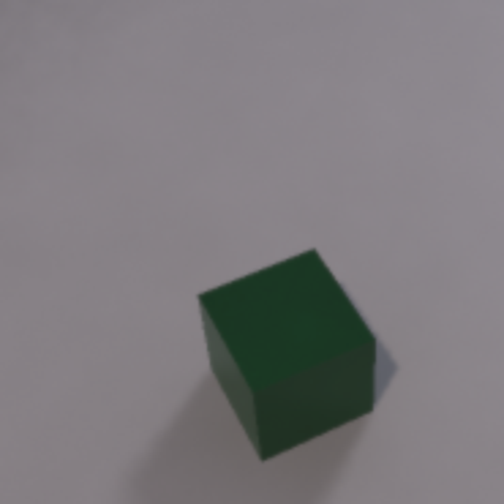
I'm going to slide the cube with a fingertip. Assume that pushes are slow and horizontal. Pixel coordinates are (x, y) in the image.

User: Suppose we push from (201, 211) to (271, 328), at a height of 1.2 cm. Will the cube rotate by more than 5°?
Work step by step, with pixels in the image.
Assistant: In the image, it goes mostly down.
The center of mass is at (288, 354).
The push's line passes through the center of mass.
Pushing down, through the center of mass, slides it with almost no turn.
Answer: No
